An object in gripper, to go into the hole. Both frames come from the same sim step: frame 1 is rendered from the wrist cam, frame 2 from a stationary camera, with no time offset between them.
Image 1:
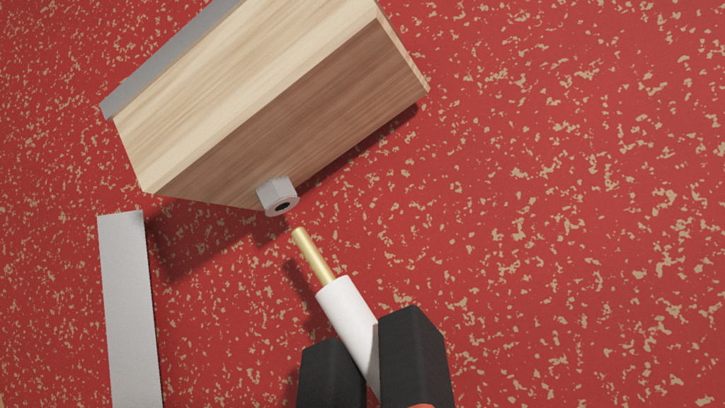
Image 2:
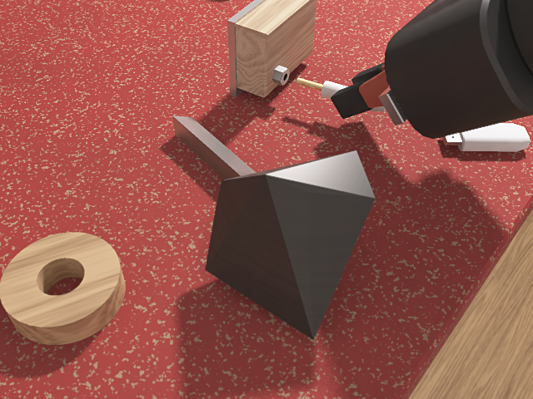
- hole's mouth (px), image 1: [282, 206]
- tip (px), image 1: [296, 229]
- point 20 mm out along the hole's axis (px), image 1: [315, 271]
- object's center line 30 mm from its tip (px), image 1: [357, 327]
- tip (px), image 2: [296, 80]
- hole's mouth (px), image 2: [285, 77]
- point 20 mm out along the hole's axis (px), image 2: [314, 87]
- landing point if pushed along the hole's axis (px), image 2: [285, 76]
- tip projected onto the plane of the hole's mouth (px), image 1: [283, 205]
